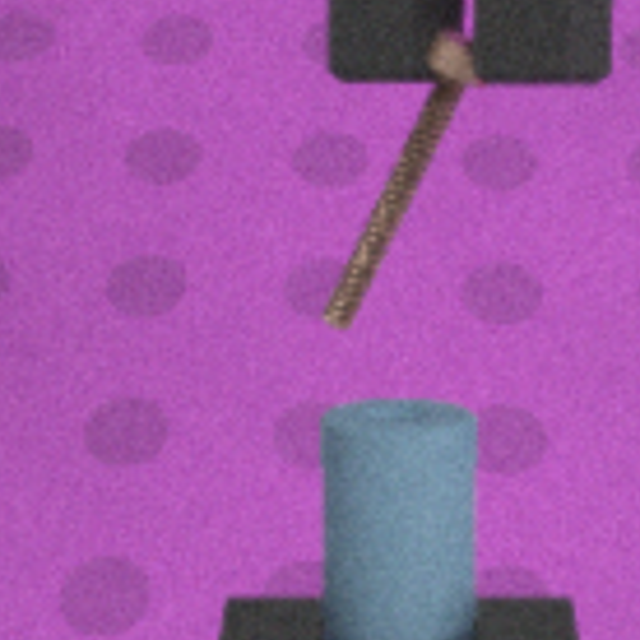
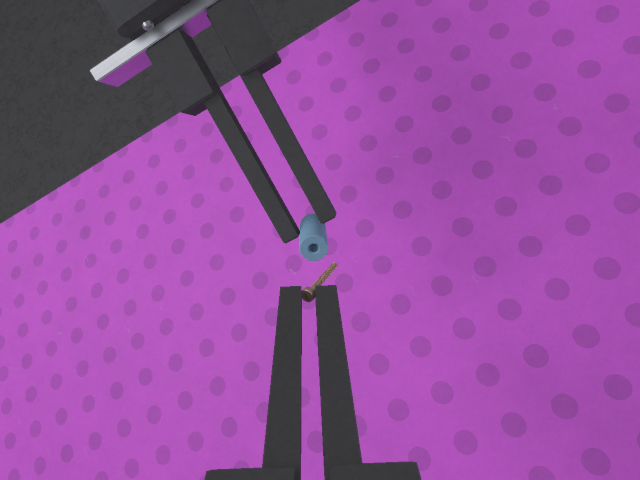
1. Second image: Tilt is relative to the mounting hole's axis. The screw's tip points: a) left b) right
b

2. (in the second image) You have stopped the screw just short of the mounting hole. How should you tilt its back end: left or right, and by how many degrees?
Right, 28°

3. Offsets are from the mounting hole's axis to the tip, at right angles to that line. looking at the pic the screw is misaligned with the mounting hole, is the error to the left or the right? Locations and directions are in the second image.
to the right

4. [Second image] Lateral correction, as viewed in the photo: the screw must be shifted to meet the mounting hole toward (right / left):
Left

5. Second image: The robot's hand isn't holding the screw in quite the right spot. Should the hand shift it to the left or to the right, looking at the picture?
It should shift it to the left.

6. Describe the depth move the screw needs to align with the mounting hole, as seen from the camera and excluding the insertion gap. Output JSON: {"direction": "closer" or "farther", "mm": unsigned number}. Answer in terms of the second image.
{"direction": "closer", "mm": 5.9}
